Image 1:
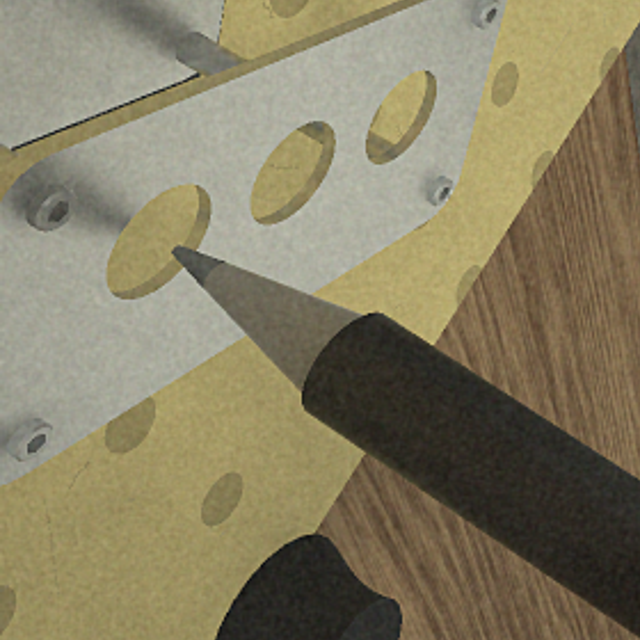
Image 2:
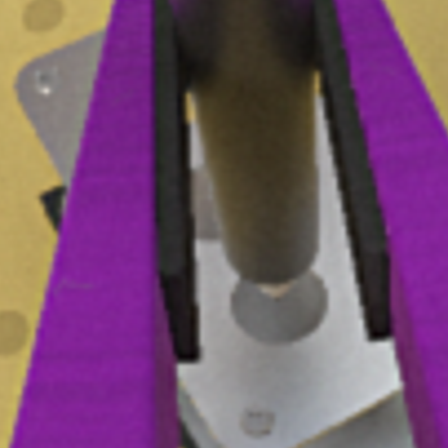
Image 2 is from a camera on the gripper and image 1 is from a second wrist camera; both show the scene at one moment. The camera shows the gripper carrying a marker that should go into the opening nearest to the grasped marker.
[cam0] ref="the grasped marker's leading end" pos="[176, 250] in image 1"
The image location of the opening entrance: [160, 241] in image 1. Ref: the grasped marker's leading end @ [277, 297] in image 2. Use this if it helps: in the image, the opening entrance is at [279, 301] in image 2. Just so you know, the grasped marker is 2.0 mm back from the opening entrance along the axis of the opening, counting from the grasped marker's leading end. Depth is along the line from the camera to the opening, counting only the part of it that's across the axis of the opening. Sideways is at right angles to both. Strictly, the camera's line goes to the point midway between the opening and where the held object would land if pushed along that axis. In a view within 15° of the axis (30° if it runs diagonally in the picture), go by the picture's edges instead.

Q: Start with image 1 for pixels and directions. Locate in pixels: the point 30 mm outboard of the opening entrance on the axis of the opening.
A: [407, 389]

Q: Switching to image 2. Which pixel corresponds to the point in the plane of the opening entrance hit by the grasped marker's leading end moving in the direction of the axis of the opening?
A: [278, 302]

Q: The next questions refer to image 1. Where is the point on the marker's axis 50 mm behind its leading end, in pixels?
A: [573, 513]

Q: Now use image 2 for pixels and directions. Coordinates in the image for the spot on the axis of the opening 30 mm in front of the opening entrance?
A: [267, 205]

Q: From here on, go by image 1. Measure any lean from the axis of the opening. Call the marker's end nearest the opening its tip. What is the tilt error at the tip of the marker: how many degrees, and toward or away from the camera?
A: 5.3° away from the camera

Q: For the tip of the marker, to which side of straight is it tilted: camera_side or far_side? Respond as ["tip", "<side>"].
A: ["tip", "far_side"]

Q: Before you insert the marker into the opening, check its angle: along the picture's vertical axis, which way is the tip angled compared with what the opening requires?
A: Up

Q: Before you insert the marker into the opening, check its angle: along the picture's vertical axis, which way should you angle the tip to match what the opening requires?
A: Down

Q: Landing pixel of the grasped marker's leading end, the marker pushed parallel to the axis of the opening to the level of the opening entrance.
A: [160, 240]

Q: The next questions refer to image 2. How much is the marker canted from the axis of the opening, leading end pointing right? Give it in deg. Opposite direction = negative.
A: -0.2
